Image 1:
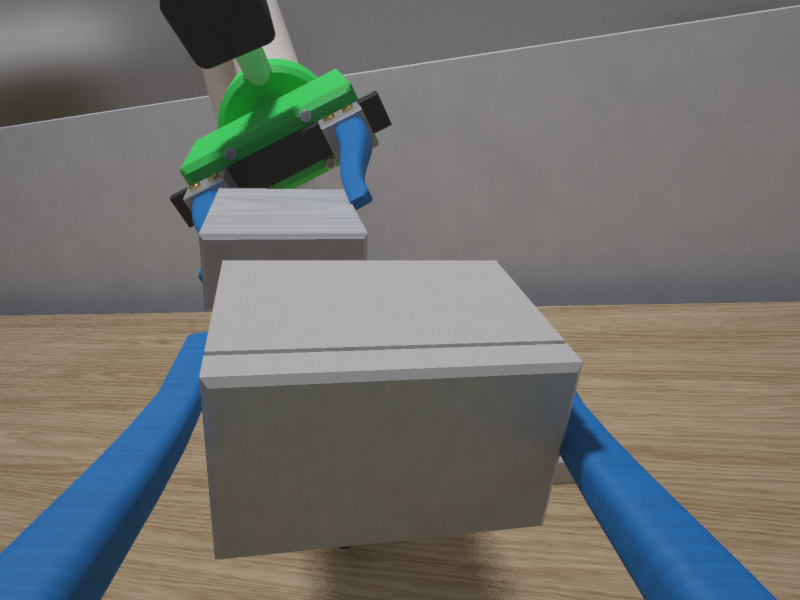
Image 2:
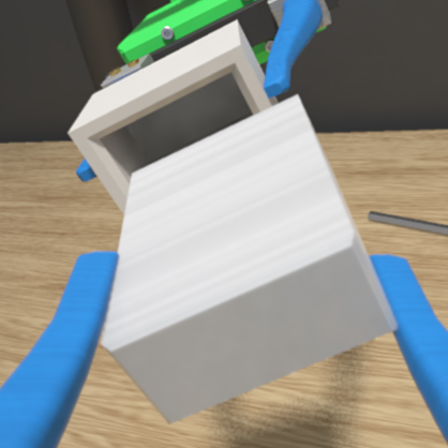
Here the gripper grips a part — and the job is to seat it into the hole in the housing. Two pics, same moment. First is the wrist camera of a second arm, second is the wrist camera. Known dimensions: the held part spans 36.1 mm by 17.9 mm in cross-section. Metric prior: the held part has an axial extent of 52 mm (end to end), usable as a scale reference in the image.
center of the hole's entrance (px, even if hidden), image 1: (362, 333)
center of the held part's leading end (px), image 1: (286, 274)
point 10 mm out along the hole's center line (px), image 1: (355, 308)
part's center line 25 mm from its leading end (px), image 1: (285, 242)
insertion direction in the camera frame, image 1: [0.20, 0.44, -0.87]
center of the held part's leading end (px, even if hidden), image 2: (233, 169)
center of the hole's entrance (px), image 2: (182, 140)
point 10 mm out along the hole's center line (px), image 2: (180, 155)
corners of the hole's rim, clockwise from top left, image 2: (97, 141), (231, 73), (265, 139), (138, 202)
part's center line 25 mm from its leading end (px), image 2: (241, 234)
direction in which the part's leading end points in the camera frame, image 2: [-0.12, -0.52, 0.85]
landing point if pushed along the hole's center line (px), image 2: (231, 122)
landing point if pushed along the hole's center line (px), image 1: (289, 342)
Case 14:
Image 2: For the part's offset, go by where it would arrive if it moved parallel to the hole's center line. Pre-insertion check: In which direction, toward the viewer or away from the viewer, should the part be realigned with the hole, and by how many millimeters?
Away from the viewer, 5.6 mm
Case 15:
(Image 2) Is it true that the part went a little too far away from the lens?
No
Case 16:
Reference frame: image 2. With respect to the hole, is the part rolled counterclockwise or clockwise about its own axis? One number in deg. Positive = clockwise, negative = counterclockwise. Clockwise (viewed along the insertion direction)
0.9
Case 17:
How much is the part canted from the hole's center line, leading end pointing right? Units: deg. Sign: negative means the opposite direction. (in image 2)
-2.4
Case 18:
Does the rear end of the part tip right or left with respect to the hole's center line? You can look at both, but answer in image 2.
right
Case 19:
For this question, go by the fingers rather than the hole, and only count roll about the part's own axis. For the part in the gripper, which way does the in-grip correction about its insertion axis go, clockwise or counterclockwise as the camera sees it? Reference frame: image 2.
clockwise
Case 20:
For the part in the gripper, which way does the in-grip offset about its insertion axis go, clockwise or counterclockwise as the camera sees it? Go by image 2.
counterclockwise
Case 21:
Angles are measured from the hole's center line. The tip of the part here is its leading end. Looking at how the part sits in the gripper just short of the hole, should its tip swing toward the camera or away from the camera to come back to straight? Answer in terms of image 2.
Its tip should swing 3.9° away from the camera.
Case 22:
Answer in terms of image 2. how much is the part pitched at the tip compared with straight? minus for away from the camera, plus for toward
+3.9°
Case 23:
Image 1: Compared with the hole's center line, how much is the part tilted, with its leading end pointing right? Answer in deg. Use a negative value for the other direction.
0.6
